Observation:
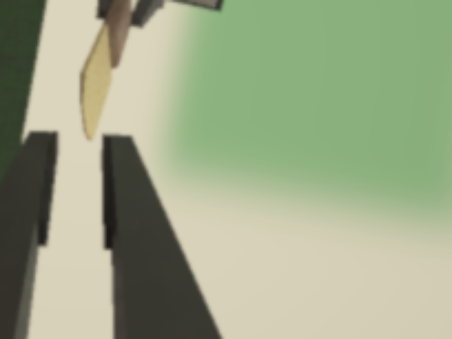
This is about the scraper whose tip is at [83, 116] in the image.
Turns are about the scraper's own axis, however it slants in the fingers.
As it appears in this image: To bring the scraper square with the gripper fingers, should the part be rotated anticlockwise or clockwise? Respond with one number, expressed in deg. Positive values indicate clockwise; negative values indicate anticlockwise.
16
